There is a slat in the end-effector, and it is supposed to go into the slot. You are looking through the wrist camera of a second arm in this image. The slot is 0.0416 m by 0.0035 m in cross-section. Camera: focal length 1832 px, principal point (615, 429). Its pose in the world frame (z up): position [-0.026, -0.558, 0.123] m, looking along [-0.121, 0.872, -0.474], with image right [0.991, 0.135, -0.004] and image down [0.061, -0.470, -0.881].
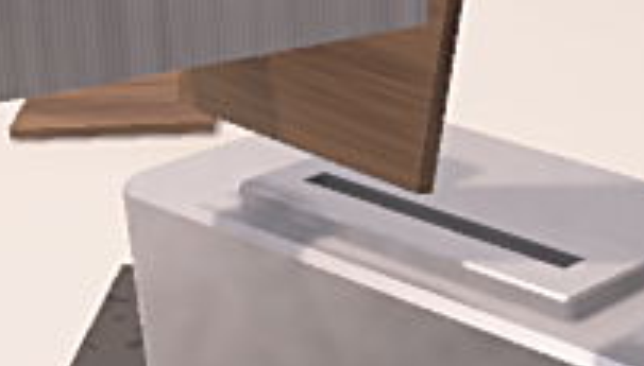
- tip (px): (297, 146)
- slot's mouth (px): (436, 217)
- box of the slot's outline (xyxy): [301, 171, 586, 269]
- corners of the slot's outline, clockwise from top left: (301, 179), (324, 171), (586, 259), (564, 269)
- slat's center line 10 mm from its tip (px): (309, 57)
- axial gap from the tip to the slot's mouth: 7.4 mm
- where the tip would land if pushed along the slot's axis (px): (303, 208)
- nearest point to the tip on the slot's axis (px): (433, 154)

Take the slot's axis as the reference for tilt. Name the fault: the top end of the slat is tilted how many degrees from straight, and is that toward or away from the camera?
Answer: 8 degrees away from the camera

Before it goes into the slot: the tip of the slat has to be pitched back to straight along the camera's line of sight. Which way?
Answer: Away from the lens

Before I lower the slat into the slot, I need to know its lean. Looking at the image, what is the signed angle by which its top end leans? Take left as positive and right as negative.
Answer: -12°

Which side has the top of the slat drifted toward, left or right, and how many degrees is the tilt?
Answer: Right, 12°

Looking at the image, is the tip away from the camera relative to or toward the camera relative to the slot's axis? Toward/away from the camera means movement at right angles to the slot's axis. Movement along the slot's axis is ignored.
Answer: away

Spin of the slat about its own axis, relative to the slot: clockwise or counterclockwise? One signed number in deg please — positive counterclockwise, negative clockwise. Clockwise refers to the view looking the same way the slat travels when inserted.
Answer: 0

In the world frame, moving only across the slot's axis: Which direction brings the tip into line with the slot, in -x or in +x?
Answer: +x

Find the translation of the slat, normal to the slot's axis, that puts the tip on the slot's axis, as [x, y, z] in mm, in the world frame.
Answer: [15.6, -0.8, 0.0]

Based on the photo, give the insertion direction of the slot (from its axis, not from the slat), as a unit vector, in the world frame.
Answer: [0.00, 0.00, -1.00]
